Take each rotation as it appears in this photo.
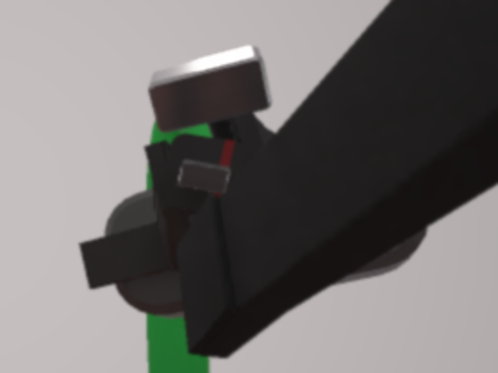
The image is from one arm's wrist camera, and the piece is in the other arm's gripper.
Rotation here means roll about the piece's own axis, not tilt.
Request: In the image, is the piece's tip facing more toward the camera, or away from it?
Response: Toward

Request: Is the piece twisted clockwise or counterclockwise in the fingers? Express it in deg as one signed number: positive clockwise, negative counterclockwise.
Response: +29.1
